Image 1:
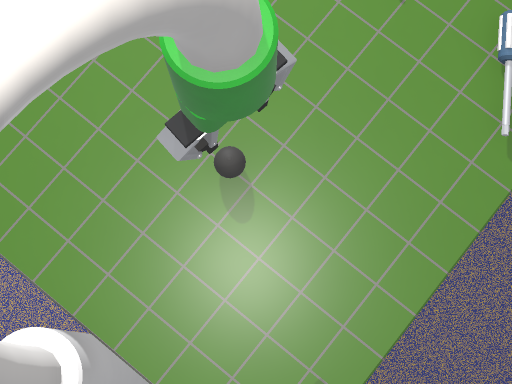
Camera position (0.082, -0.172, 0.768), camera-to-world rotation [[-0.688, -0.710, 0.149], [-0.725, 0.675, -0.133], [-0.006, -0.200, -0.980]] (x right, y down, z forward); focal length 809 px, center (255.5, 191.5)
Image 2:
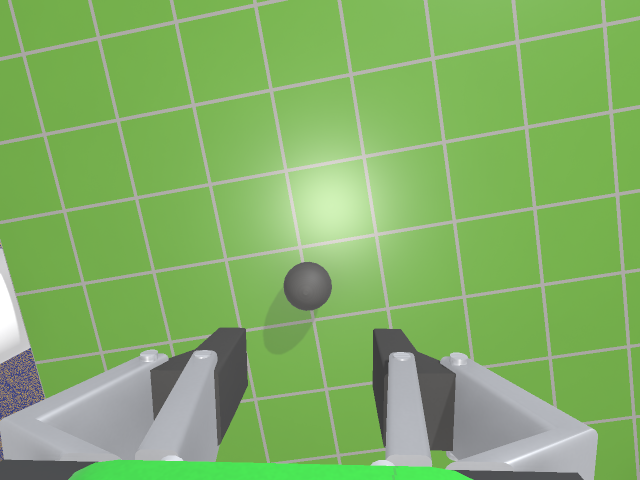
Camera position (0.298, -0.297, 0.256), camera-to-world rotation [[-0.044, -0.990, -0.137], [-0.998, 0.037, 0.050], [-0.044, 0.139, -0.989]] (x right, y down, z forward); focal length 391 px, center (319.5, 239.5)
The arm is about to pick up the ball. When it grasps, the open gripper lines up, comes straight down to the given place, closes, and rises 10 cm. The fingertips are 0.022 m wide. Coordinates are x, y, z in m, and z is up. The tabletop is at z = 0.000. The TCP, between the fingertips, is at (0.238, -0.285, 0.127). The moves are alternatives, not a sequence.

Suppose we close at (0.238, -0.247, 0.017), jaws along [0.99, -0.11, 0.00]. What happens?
The fingers miss it, and close on air.

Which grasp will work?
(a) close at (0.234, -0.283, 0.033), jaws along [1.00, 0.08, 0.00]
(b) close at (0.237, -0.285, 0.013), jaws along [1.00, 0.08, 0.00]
(b)

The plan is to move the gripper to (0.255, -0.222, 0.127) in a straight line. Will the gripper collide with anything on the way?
No
